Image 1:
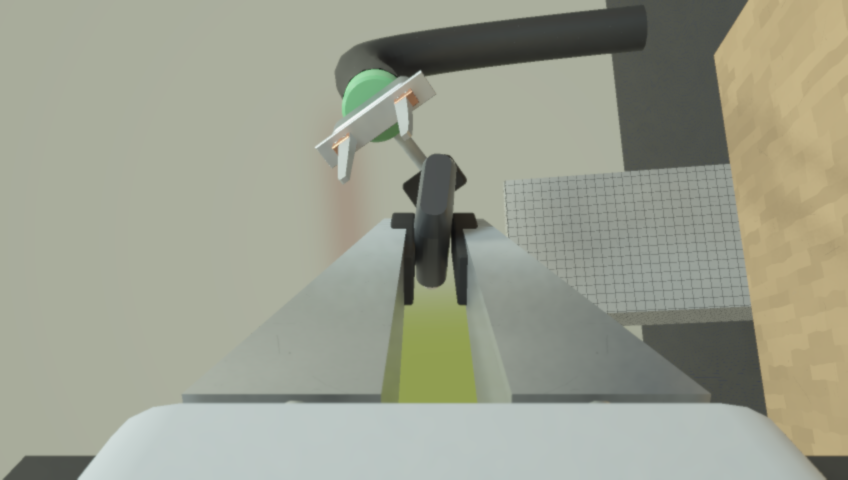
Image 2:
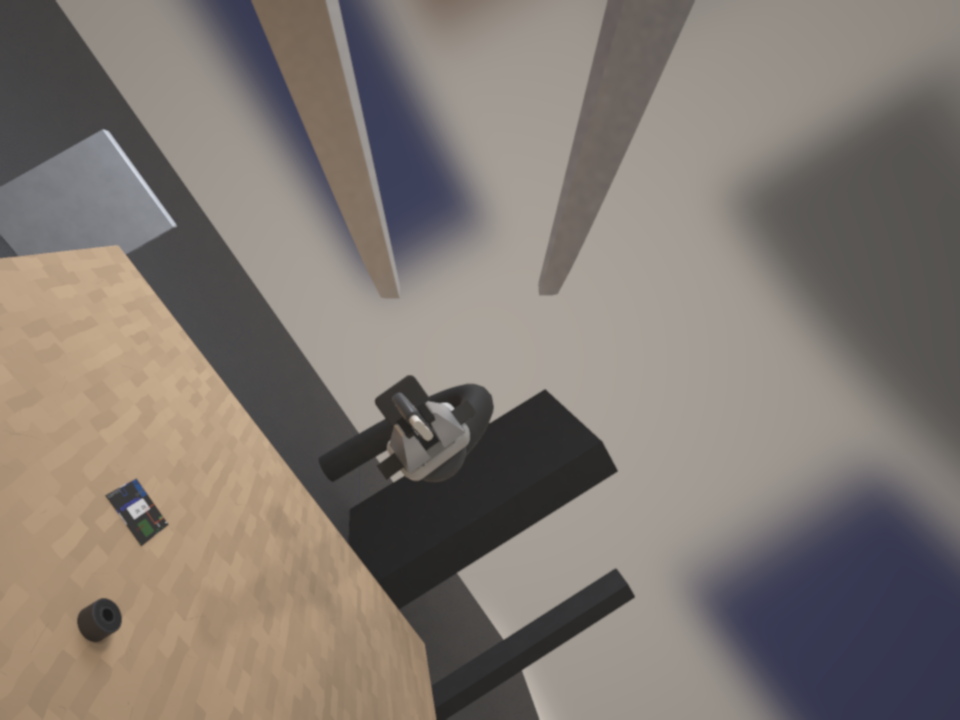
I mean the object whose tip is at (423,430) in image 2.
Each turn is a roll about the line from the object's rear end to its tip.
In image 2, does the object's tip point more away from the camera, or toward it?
Toward

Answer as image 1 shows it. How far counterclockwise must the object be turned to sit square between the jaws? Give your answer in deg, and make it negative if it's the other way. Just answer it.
6.4
